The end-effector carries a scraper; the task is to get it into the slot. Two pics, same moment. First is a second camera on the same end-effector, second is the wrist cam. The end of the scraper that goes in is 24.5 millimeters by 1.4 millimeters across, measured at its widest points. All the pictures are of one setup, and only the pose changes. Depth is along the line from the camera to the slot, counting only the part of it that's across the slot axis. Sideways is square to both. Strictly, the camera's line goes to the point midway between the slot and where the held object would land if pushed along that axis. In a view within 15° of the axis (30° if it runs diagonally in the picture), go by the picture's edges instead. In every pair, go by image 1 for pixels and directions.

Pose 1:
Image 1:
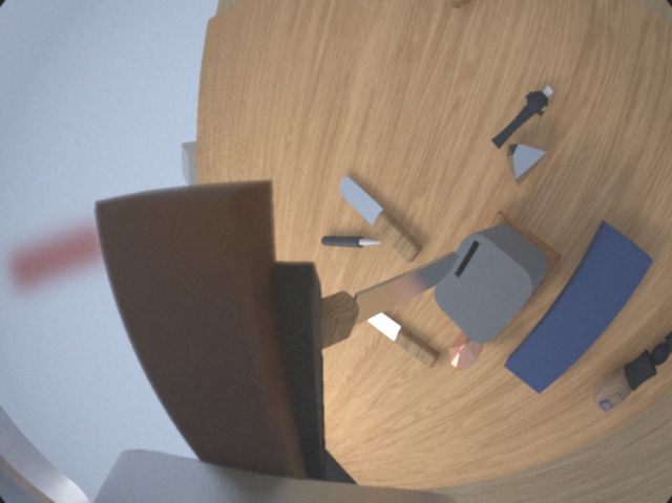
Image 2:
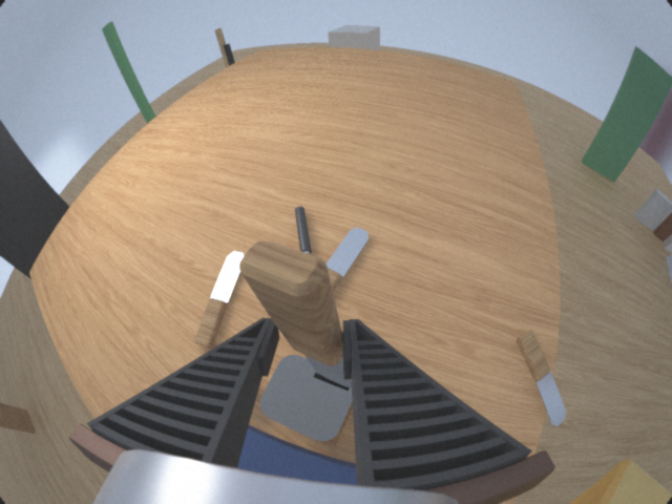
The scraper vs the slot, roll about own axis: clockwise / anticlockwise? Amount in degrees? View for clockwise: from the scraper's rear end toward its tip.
3° clockwise

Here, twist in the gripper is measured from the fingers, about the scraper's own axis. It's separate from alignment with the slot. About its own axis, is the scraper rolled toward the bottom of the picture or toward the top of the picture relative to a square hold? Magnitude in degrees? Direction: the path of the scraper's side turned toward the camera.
26° down

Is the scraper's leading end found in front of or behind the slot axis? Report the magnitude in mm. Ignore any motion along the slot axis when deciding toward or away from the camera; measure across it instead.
5.5 mm in front

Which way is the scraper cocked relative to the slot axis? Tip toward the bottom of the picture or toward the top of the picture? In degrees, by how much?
1° up
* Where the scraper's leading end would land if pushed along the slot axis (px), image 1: [473, 254]
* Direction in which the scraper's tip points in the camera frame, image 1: [0.86, -0.26, 0.45]

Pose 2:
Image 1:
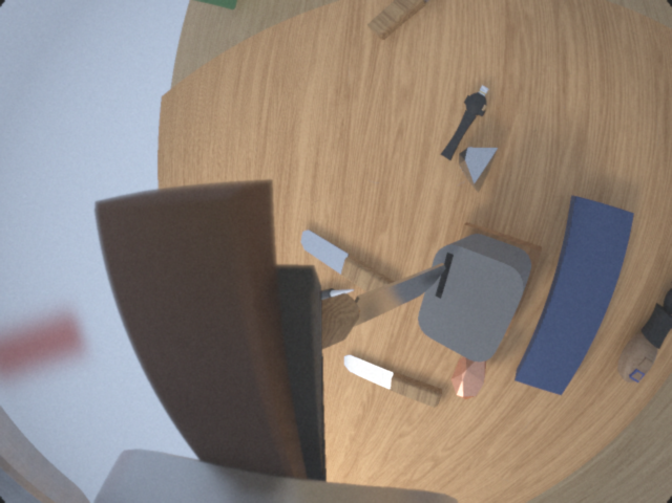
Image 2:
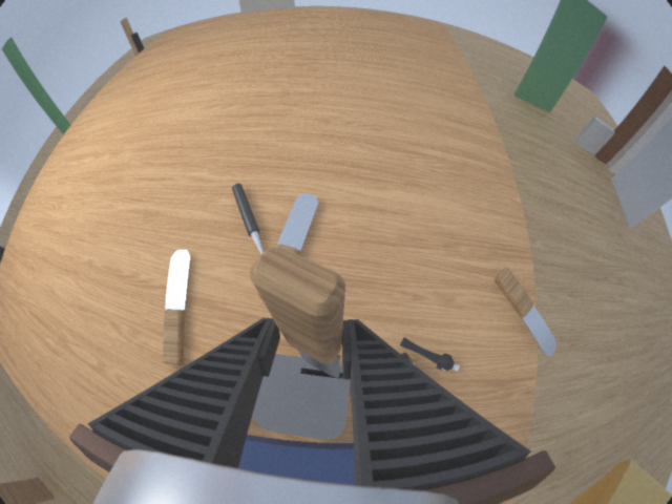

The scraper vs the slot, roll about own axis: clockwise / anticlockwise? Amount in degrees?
22° clockwise

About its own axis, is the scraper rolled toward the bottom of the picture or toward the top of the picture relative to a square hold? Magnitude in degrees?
28° down

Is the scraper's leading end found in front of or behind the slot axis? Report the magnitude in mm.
1.4 mm behind

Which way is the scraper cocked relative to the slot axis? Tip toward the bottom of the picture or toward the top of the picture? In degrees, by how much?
4° down
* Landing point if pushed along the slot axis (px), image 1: [441, 275]
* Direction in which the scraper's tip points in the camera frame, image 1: [0.81, -0.17, 0.56]

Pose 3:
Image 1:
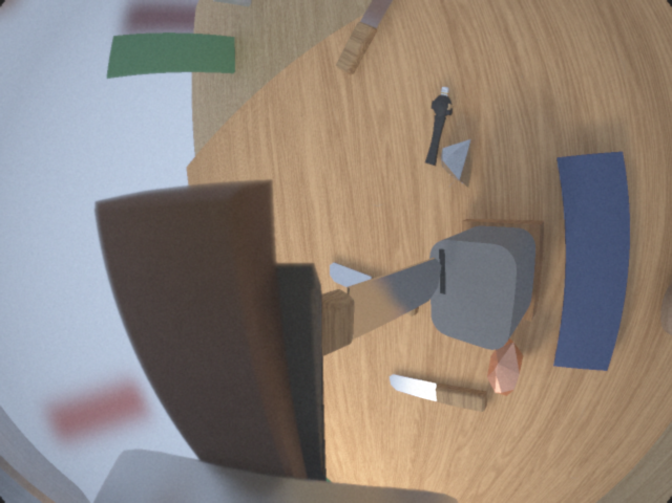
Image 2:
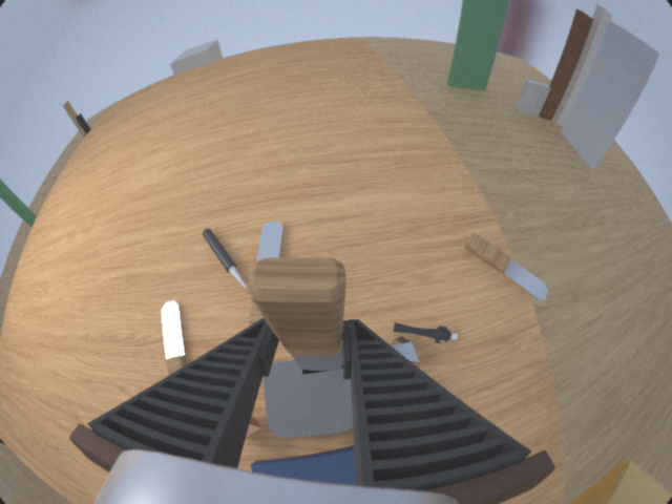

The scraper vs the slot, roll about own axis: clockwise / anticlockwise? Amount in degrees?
9° clockwise

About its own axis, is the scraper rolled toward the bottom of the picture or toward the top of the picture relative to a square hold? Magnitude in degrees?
0°

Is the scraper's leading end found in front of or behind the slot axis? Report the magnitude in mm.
1.8 mm in front

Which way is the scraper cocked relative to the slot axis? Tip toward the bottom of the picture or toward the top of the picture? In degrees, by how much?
3° down
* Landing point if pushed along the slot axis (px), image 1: [445, 272]
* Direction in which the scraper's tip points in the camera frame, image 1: [0.81, -0.17, 0.56]

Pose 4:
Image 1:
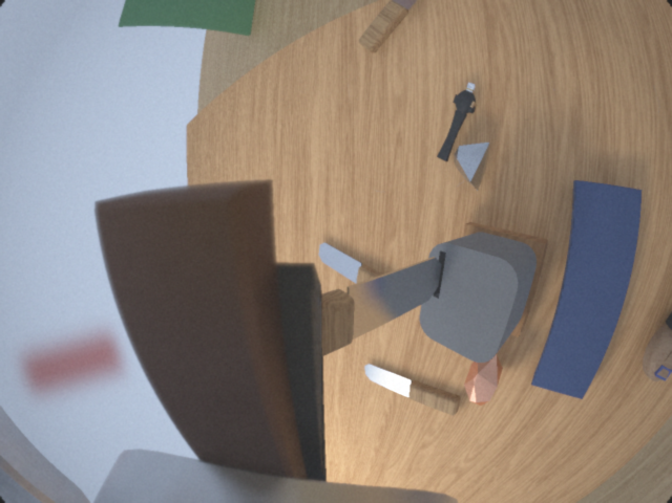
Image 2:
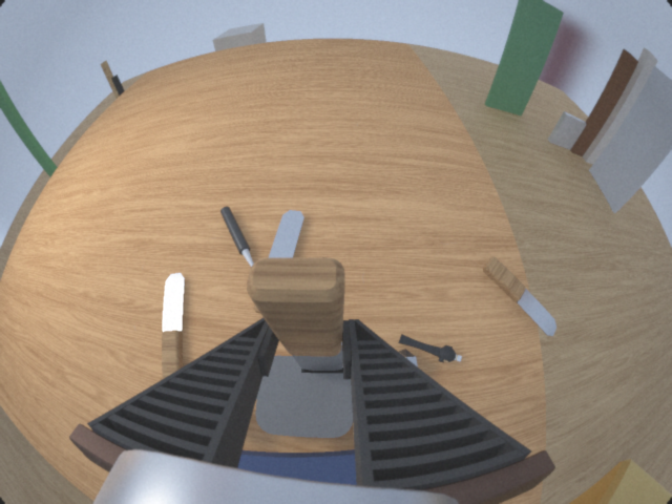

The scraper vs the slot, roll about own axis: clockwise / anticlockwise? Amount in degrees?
0°

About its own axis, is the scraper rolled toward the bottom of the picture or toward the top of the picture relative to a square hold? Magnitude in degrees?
0°

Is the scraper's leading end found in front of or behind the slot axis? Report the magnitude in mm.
0.0 mm

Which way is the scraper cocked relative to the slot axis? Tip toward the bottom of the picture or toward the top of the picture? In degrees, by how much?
0°
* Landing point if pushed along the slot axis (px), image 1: [439, 275]
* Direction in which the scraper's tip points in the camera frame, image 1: [0.81, -0.18, 0.56]
